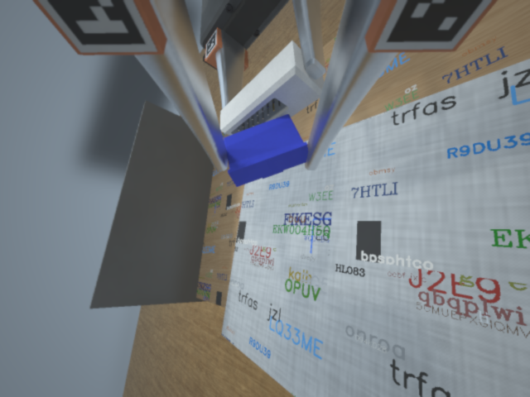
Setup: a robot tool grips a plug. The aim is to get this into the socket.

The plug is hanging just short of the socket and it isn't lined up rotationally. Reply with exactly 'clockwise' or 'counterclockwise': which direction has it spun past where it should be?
clockwise
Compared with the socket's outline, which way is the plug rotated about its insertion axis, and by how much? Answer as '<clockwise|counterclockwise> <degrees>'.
clockwise 35
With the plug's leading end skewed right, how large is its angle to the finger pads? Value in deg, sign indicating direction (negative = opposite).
-13
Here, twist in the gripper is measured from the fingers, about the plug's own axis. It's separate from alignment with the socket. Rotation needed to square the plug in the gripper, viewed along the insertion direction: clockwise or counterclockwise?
Clockwise
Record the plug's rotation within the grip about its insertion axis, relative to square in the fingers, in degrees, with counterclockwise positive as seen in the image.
+14°
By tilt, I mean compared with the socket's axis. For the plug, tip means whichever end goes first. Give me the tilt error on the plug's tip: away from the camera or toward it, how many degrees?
Away from the camera, 18°
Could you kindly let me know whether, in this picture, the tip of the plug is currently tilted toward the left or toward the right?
The tip is tilted toward the left.
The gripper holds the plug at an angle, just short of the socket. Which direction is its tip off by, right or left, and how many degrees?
Left, 11 degrees
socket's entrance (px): [257, 121]
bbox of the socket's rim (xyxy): [230, 97, 289, 139]
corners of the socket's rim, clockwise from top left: [230, 133], [274, 97], [289, 107], [245, 139]
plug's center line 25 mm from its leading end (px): [269, 165]
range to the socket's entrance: 12.6 cm
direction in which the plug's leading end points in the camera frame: [-0.23, -0.79, 0.57]
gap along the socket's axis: 8 mm
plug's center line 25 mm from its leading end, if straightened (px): [260, 175]
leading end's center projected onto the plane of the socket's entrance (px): [257, 121]
